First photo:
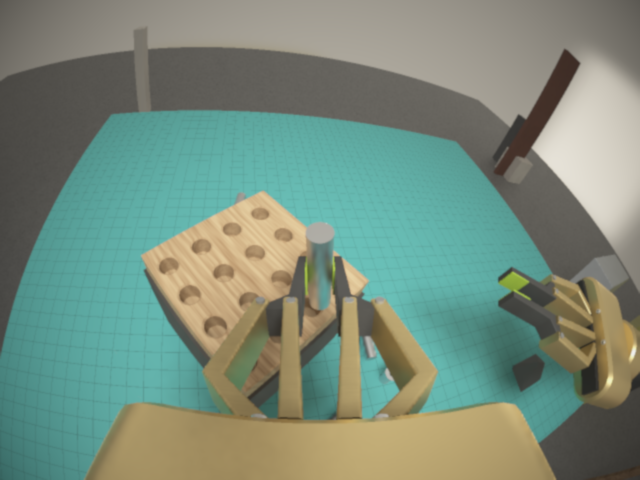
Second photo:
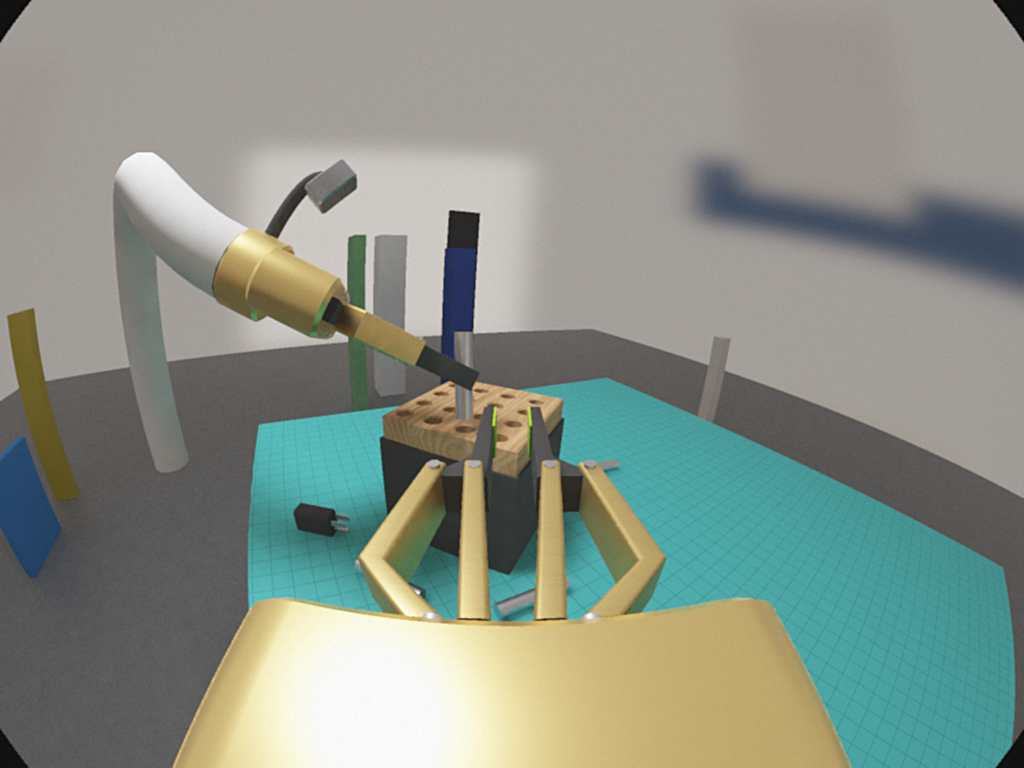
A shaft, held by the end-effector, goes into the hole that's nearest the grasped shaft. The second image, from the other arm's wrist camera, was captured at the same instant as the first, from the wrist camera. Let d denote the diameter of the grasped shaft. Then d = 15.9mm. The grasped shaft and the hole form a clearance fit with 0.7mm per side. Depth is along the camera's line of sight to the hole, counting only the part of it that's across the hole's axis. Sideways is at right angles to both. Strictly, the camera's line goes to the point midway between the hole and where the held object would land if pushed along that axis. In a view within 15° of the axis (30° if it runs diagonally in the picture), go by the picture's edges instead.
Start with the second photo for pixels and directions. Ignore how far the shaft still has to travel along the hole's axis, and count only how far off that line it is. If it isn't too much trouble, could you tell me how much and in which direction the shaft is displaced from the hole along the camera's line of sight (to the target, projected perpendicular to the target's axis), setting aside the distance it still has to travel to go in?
4.5 mm toward the camera
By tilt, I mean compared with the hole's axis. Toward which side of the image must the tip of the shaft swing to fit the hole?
Left
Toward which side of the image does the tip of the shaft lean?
Right
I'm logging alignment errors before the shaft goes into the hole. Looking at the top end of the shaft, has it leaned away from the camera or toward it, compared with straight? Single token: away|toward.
away
